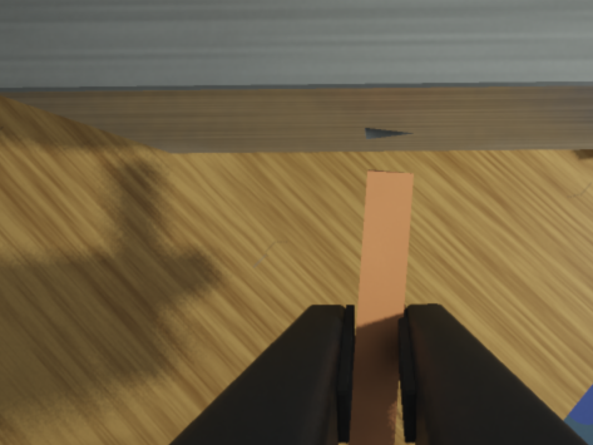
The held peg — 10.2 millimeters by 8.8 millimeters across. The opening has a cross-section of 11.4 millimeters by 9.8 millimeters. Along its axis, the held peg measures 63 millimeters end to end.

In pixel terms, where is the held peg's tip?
(383, 171)
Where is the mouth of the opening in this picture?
(382, 133)
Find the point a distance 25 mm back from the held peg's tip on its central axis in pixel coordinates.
(374, 300)
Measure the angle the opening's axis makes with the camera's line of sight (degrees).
78
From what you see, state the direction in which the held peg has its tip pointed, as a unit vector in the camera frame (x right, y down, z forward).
[0.07, -1.00, 0.01]
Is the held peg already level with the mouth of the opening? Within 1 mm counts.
No
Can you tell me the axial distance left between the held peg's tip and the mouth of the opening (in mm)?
7.5
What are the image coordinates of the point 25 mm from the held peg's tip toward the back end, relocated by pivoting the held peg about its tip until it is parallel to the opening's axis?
(384, 306)
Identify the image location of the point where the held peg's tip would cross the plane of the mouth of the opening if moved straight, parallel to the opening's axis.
(382, 133)
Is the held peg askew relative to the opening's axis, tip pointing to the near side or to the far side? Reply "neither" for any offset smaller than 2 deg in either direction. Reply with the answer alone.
Near side
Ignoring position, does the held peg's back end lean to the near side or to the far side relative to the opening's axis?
Far side
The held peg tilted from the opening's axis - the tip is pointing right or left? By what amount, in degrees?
5 deg right
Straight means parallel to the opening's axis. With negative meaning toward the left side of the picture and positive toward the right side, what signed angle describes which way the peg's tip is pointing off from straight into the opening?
+5°
